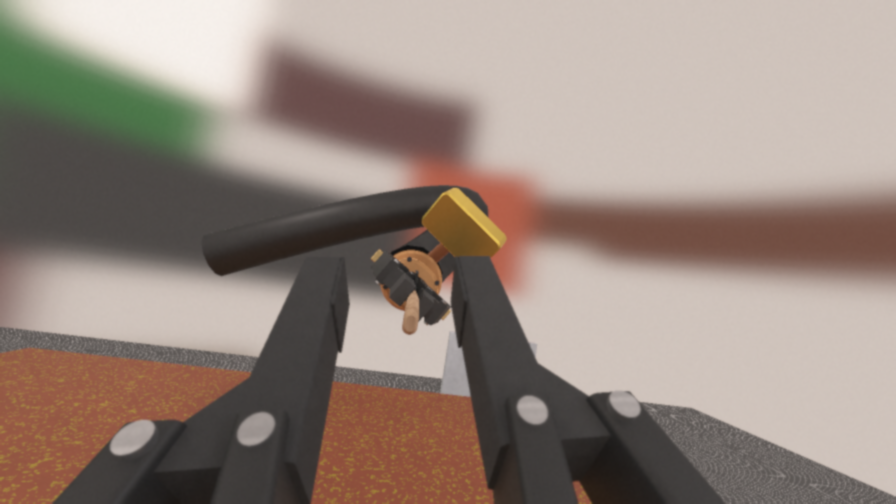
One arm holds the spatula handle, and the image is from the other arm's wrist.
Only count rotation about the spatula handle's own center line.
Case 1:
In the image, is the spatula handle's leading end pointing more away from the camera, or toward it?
Toward

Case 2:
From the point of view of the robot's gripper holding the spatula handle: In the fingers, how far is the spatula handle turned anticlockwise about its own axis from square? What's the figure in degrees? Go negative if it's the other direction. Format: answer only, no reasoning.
-31.7
